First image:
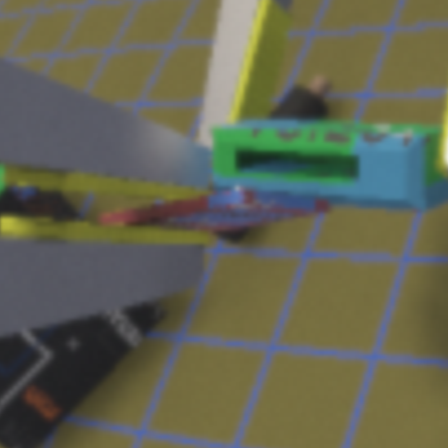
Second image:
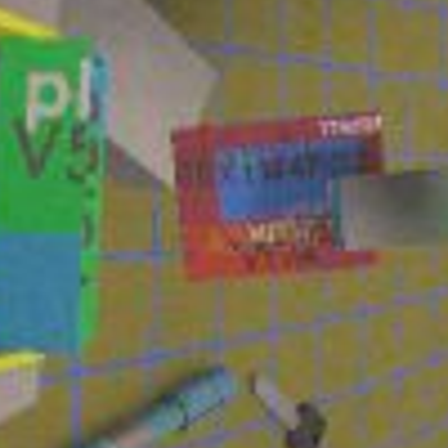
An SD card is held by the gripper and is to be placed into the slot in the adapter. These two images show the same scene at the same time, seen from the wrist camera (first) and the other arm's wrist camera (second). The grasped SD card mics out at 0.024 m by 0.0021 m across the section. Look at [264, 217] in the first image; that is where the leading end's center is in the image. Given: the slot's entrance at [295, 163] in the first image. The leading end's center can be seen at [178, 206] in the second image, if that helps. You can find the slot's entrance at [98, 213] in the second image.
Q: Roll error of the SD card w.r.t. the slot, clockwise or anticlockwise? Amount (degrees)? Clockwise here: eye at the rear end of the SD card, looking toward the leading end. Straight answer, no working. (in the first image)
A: anticlockwise, 12.6 deg
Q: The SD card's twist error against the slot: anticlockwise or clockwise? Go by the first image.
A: The twist error is anticlockwise.
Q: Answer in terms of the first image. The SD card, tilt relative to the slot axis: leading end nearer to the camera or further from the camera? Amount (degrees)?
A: further, 11.9 deg
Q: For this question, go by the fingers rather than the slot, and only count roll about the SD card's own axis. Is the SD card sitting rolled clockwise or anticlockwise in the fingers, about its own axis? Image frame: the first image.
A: anticlockwise
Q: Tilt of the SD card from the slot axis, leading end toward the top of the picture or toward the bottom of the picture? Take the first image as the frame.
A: down
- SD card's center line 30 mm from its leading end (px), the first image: [176, 209]
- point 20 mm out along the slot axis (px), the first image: [230, 181]
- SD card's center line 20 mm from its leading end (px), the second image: [307, 195]
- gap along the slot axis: 12.8 mm
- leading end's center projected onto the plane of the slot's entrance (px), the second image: [96, 202]
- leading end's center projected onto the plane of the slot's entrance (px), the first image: [303, 203]
